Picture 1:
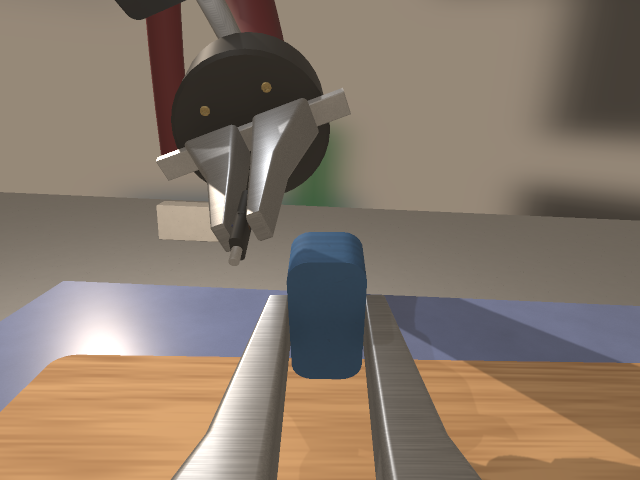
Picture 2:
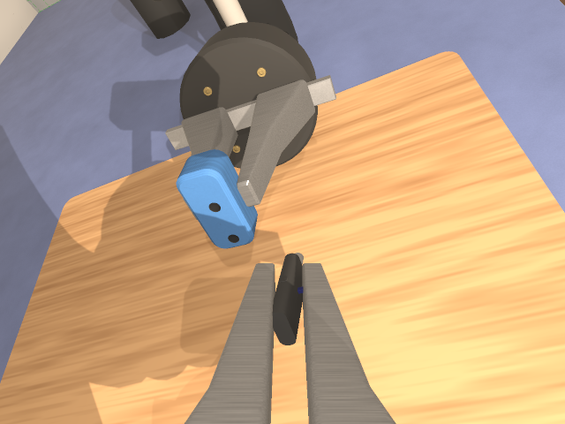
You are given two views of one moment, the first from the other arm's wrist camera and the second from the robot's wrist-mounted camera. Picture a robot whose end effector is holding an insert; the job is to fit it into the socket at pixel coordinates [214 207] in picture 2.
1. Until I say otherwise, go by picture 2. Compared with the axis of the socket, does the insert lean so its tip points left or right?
Right

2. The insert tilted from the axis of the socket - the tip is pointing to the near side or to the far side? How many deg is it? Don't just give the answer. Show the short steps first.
If it were straight, the insert would be seen about 46° from end-on
It's seen about 35° from end-on
Its rear end leans 46 - 35 = 11° to the near side, so its tip points to the far side
So: 11° to the far side

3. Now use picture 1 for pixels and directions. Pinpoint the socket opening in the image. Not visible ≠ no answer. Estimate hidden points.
(322, 278)

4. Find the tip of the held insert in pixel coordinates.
(233, 262)

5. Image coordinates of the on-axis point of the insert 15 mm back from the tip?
(240, 233)

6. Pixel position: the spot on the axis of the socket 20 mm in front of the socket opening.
(323, 242)

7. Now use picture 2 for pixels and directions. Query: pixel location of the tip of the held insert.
(298, 257)

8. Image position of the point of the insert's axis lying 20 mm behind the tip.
(290, 294)

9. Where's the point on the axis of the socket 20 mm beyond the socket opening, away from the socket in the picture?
(203, 242)

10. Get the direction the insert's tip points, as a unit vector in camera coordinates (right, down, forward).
[0.15, -0.47, 0.87]

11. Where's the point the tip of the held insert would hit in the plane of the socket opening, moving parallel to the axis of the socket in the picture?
(299, 211)

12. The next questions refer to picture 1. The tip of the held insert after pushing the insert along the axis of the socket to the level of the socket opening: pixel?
(218, 309)

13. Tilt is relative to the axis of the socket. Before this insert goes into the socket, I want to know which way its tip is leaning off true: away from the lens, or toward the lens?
Away from the lens

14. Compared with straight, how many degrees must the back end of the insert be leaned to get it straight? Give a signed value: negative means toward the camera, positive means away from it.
+13°
